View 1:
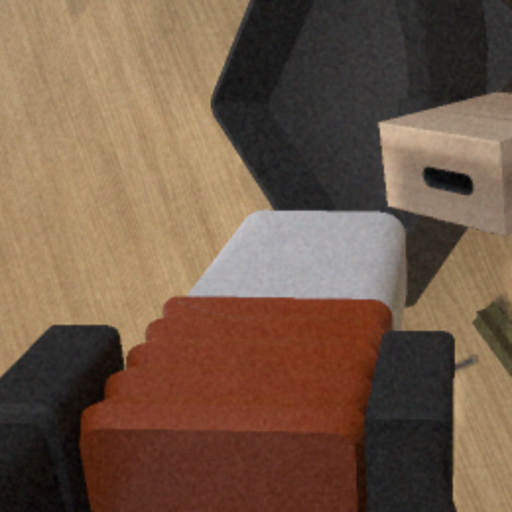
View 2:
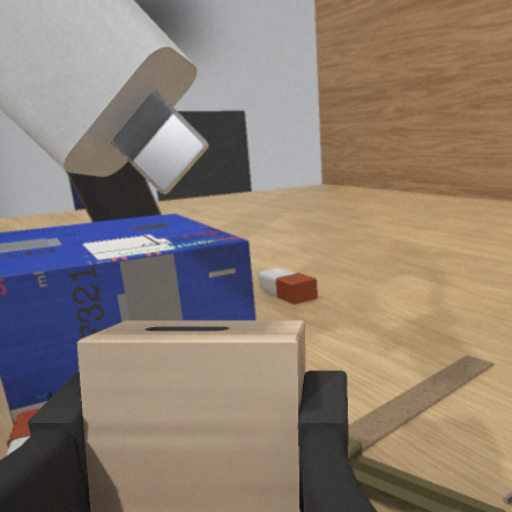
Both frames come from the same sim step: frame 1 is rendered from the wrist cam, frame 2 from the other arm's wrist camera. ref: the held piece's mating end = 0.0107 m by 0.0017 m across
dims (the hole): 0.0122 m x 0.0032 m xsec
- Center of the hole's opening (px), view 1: [447, 180]
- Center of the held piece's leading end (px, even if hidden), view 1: [336, 235]
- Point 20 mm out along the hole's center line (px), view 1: [354, 211]
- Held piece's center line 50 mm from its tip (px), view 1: [262, 416]
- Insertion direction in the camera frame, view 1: [0.71, -0.28, 0.65]
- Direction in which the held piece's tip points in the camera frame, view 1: [0.01, -0.37, 0.93]
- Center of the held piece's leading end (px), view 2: [186, 170]
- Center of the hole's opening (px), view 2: [187, 328]
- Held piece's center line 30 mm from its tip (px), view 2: [38, 21]
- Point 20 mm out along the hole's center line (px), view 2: [181, 195]
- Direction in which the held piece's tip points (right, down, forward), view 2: [0.70, 0.71, 0.07]
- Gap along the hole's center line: 24.0 mm
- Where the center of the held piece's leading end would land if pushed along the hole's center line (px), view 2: [192, 325]
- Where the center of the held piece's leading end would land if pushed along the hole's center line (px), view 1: [448, 195]
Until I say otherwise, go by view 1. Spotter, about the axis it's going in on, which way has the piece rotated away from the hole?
Clockwise
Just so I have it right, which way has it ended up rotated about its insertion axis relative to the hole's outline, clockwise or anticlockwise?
Clockwise
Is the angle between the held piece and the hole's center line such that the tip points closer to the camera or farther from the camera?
Farther
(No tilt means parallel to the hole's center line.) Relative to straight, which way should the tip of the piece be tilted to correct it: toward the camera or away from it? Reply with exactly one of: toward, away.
toward
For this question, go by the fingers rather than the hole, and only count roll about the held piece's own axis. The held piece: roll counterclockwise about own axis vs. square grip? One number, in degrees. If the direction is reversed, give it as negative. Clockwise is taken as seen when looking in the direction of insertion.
0
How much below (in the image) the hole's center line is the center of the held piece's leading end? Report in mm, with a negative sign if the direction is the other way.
+2.5
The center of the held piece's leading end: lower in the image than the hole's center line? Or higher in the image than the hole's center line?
Lower
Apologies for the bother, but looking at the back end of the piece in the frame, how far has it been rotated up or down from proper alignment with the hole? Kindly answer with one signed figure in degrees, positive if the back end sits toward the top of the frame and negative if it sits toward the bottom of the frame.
-17°
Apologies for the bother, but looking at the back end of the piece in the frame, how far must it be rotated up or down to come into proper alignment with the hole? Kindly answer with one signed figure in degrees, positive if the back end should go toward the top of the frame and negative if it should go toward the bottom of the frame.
+17°
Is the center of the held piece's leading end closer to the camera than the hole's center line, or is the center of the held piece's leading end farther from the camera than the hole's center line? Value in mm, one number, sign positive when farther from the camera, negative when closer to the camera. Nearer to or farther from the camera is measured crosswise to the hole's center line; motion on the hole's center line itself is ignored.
+1.1
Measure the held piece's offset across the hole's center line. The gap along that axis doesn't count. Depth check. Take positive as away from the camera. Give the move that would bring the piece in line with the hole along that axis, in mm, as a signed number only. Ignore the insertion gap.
-1.1
